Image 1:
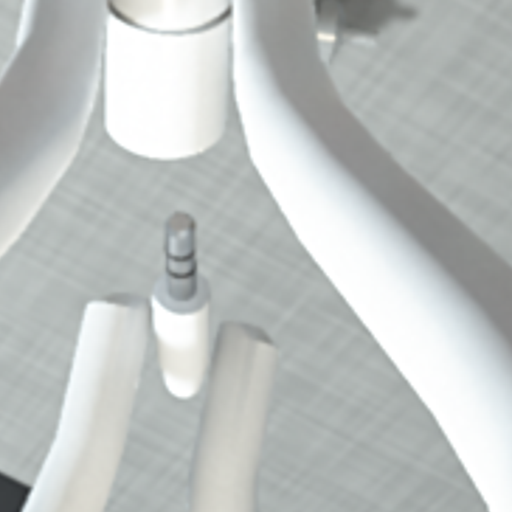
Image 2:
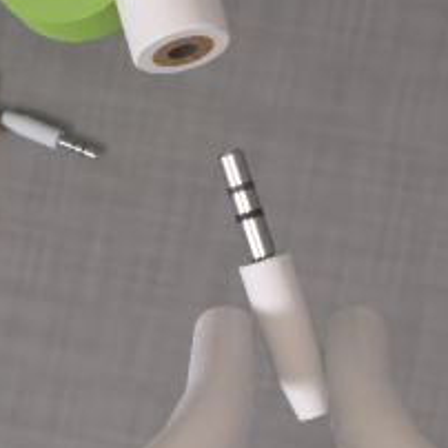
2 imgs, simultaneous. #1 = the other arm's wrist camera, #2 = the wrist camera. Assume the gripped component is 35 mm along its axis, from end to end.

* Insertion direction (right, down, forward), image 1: [0.02, -0.87, -0.50]
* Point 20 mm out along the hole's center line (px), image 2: [227, 200]
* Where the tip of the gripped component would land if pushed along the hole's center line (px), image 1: [183, 120]

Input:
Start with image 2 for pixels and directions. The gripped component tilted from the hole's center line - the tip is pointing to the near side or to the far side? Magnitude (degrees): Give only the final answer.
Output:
17 degrees to the near side

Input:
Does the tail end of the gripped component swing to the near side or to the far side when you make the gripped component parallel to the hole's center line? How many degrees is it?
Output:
17 degrees to the near side
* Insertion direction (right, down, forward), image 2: [-0.28, -0.95, 0.15]
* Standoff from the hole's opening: 13.8 mm
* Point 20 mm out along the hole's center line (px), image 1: [161, 270]
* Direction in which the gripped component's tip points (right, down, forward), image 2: [-0.31, -0.94, -0.14]
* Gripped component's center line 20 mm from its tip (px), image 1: [182, 318]
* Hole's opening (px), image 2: [183, 51]
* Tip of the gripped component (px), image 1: [179, 222]
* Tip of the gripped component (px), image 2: [228, 151]
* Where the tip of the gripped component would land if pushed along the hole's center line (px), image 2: [198, 50]
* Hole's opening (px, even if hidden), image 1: [166, 124]
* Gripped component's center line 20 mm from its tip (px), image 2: [279, 304]
